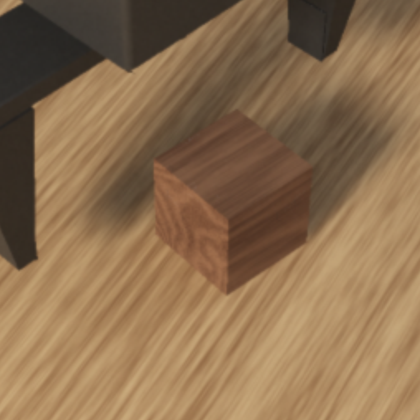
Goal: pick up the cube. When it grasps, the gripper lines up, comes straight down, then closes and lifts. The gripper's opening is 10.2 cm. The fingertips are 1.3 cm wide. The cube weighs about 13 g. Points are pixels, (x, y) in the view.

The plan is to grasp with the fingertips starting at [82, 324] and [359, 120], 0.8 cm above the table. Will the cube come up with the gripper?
Yes
